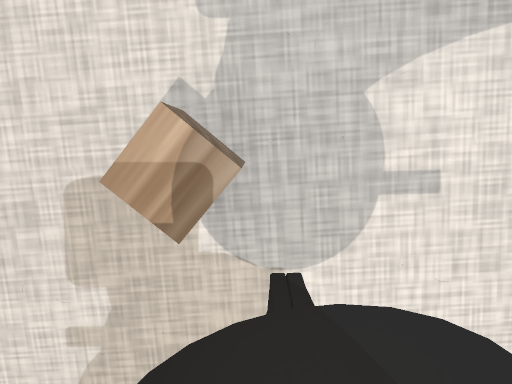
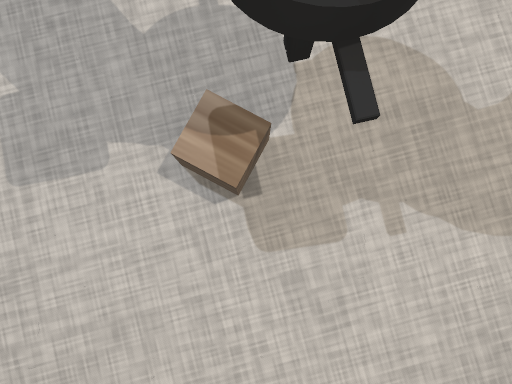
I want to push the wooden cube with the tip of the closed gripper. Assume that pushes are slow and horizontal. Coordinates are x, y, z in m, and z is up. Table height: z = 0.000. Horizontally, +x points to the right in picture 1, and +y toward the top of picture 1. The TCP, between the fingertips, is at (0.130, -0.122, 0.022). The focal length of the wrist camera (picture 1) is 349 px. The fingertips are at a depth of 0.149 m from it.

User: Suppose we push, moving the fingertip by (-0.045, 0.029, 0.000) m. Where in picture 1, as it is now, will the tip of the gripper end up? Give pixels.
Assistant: (178, 219)

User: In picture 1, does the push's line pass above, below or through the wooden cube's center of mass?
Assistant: Below it

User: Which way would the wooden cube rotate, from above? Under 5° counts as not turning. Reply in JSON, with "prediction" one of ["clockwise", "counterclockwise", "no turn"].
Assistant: {"prediction": "clockwise"}

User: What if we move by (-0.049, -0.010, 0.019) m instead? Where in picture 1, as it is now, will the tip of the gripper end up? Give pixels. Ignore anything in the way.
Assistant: (161, 329)

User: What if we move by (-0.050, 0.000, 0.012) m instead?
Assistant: (161, 297)
